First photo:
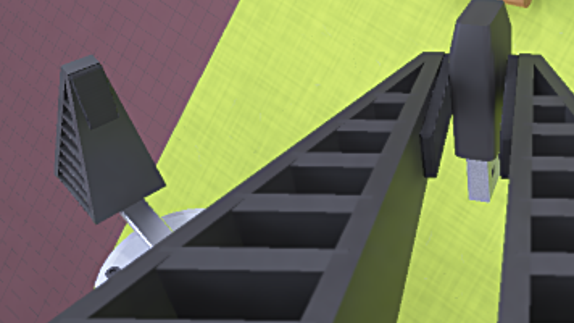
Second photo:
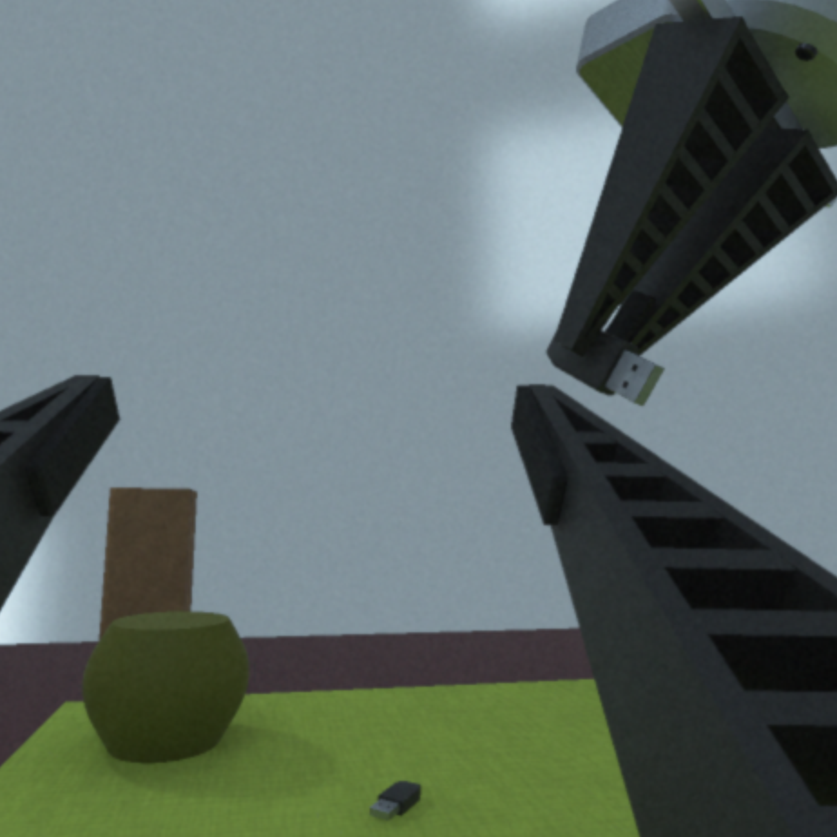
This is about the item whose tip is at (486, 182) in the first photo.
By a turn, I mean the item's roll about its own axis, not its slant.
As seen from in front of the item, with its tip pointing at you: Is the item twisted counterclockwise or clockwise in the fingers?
Counterclockwise
